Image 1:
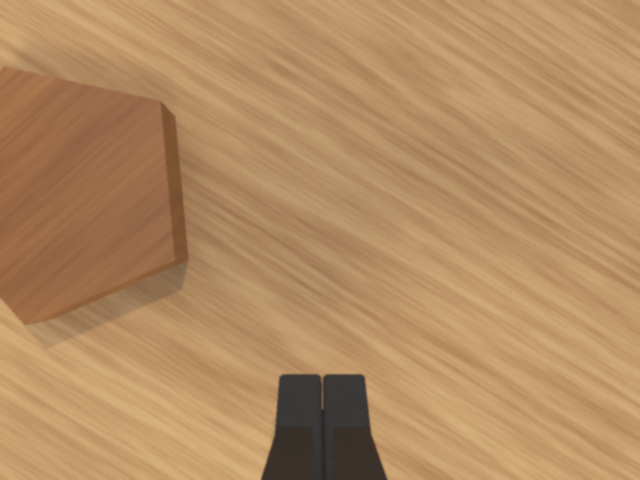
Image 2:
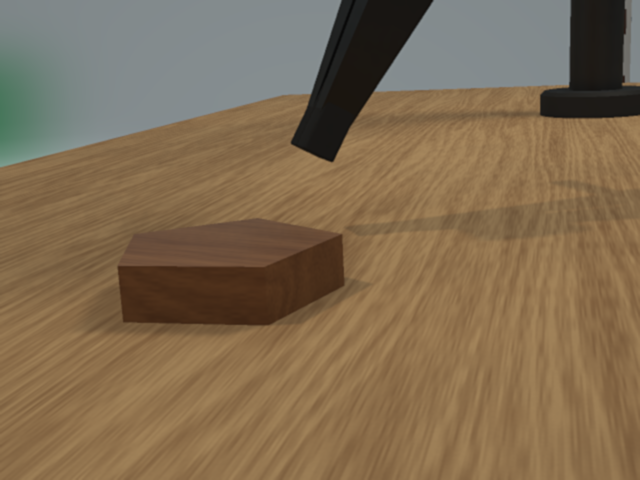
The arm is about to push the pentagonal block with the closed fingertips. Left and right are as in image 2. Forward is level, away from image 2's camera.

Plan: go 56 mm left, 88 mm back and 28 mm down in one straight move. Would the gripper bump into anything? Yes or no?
Yes
